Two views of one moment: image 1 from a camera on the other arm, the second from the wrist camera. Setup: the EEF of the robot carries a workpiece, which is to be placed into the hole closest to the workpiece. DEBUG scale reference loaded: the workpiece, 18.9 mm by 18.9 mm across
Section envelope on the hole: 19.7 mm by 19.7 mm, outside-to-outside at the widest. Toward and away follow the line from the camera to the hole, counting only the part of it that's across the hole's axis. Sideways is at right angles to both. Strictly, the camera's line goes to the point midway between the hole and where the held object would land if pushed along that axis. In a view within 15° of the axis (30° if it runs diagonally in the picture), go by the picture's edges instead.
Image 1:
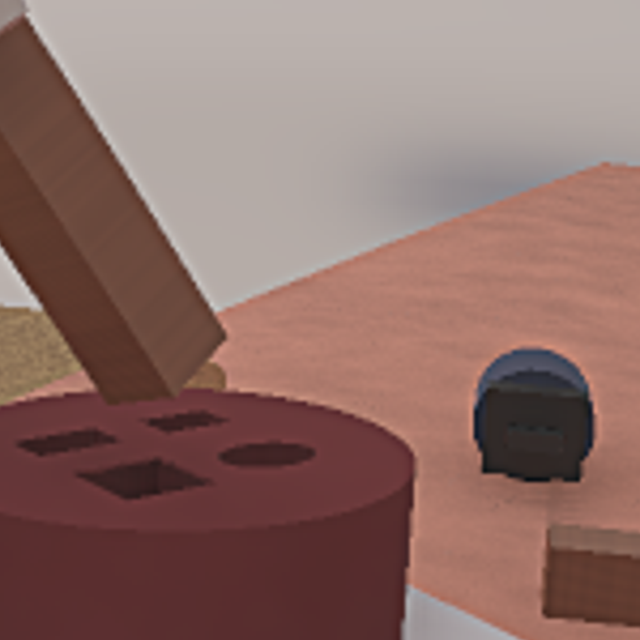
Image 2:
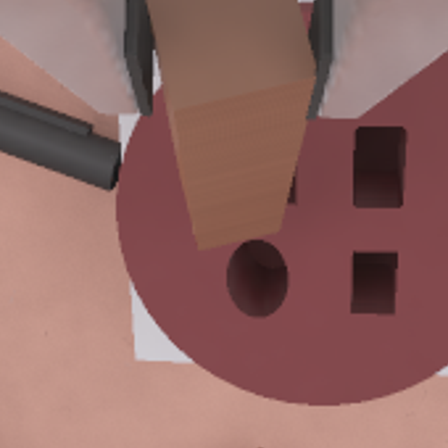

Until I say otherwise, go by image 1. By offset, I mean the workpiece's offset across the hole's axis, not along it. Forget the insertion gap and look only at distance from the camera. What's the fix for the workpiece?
Move it away from the camera.

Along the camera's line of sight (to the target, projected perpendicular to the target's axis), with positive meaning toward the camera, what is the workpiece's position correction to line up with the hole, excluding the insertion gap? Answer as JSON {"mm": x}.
{"mm": -1}

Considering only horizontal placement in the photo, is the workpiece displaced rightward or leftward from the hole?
It's displaced rightward.

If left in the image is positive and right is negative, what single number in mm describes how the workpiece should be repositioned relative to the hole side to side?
+4 mm

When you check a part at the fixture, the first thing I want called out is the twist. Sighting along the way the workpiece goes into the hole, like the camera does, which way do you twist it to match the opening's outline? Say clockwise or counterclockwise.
clockwise

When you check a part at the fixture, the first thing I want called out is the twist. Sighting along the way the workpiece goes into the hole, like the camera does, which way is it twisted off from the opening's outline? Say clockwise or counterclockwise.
counterclockwise

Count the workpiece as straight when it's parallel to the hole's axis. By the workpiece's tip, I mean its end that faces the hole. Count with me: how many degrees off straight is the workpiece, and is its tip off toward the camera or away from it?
11 degrees, away from the camera.

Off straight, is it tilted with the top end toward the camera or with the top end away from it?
Top toward

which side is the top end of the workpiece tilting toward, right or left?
left

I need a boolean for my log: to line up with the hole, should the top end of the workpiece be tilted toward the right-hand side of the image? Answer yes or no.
yes

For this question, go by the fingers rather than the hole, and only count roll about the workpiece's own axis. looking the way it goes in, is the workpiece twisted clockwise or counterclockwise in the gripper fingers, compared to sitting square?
counterclockwise

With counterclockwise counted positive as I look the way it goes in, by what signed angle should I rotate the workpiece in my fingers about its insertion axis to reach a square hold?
-15°
